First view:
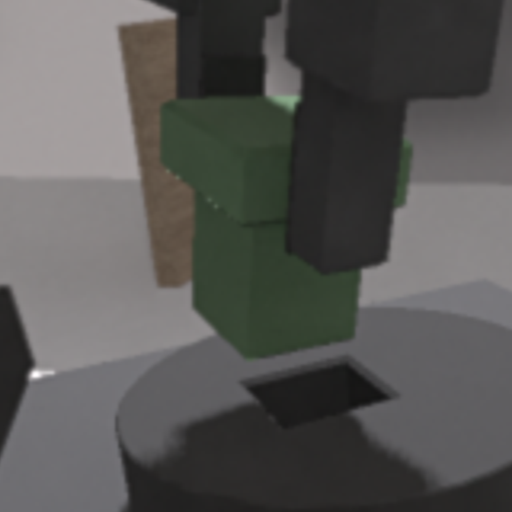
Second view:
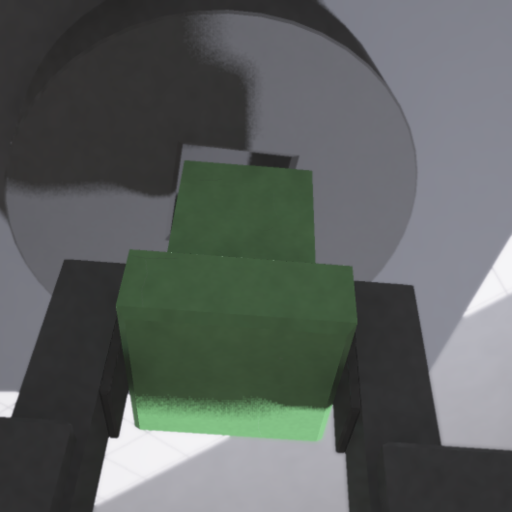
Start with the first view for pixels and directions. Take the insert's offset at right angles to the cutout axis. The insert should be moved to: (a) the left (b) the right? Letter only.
b
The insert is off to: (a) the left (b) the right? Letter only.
a
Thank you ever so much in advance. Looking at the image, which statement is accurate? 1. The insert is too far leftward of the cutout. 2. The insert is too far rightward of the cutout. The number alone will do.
1
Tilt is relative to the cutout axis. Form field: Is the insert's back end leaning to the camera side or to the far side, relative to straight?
The back end leans 5.8° to the camera side.
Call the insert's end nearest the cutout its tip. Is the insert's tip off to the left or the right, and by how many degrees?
The left, 8.8°
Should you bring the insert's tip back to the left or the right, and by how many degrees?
The right, 8.8°
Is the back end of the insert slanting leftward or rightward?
It slants rightward.
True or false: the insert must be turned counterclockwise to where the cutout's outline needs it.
False
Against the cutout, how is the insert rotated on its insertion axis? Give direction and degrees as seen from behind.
Anticlockwise 8.0°
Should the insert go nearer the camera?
No
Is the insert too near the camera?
Yes
